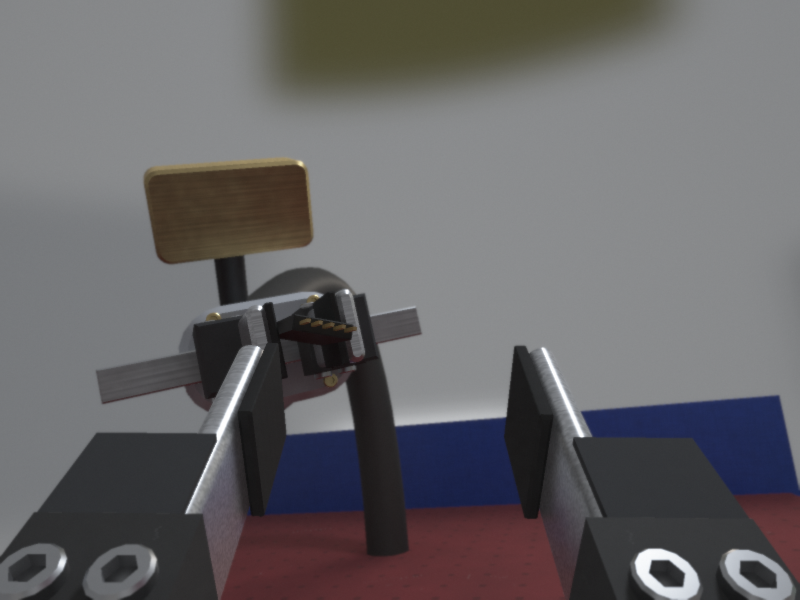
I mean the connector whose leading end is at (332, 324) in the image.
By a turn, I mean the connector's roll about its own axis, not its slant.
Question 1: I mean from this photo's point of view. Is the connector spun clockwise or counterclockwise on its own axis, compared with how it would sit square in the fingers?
clockwise
